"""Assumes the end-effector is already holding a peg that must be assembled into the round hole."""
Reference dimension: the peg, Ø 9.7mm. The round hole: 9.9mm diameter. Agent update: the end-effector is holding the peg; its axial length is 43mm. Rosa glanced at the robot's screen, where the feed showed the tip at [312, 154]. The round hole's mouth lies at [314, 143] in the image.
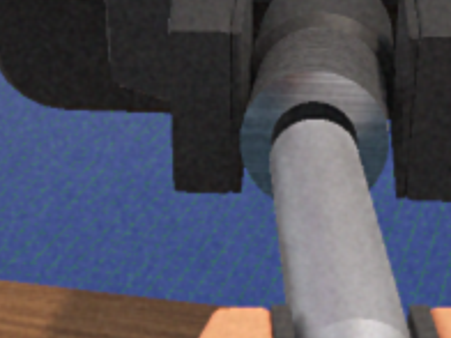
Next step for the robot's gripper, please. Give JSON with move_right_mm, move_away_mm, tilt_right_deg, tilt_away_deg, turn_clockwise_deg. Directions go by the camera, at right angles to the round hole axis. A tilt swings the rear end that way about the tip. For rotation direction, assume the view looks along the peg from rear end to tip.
{"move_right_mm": 0.0, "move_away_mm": 0.0, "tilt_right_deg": -7, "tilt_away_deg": -4, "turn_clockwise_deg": 0}
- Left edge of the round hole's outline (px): [270, 138]
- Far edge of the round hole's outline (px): [309, 183]
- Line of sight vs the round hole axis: 19°
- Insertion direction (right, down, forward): [0.12, -0.37, 0.92]
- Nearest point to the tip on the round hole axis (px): [312, 154]
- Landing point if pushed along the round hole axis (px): [314, 143]
